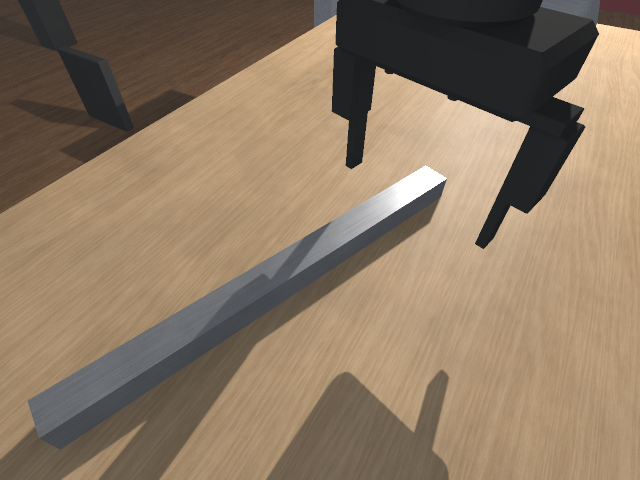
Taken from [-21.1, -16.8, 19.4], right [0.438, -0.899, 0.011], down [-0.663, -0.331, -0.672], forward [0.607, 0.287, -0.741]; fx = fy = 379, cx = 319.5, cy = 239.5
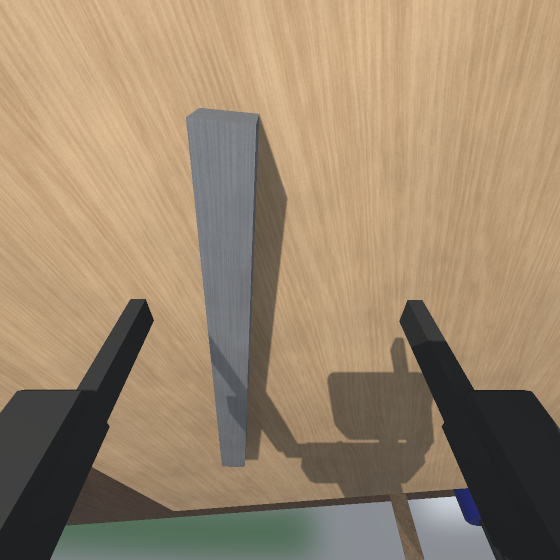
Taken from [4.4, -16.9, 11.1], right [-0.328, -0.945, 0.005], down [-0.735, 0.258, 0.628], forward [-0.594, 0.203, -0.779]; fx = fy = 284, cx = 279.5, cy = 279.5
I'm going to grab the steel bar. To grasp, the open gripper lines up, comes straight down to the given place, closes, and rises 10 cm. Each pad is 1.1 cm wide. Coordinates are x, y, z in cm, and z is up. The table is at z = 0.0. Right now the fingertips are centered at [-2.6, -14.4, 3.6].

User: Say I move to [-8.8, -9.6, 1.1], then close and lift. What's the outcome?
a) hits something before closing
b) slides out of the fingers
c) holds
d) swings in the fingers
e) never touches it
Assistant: c
